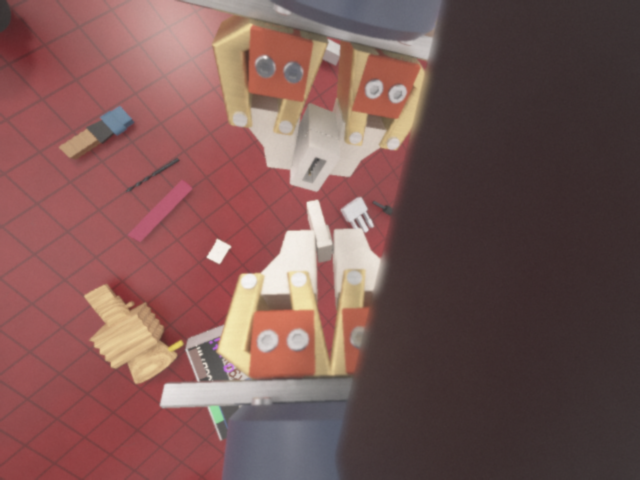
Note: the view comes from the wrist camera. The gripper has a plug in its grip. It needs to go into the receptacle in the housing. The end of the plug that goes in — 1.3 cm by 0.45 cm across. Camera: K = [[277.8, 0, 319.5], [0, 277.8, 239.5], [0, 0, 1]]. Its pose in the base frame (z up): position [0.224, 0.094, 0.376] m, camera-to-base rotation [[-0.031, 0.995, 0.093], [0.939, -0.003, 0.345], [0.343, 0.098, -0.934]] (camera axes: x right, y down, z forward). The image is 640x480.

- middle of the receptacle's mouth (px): (313, 171)
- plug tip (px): (312, 209)
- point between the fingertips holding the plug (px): (324, 244)
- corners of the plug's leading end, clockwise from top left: (306, 201), (318, 199), (318, 216), (308, 219)
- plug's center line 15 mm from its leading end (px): (322, 243)
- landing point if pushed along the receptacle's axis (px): (312, 191)
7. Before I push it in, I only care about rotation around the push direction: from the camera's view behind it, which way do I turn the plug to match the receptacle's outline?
Clockwise
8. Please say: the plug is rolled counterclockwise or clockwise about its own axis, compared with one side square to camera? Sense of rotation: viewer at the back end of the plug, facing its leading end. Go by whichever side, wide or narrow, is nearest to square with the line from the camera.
clockwise
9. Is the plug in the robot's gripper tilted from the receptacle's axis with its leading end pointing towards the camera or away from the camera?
towards
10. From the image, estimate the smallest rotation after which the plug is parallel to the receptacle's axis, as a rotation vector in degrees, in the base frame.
[7, -1, -11]
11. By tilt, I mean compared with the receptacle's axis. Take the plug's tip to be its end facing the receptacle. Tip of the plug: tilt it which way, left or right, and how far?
12° to the right
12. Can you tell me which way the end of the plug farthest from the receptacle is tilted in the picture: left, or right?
Right
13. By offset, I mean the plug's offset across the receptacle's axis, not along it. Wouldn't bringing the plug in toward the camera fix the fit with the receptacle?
Yes
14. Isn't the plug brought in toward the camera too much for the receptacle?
No
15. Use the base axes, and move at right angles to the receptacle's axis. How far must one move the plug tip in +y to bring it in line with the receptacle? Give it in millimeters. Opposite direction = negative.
-3
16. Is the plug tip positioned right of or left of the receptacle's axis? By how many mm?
left, 1 mm
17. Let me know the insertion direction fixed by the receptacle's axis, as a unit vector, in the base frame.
[-0.81, 0.15, -0.57]
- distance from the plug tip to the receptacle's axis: 12 mm
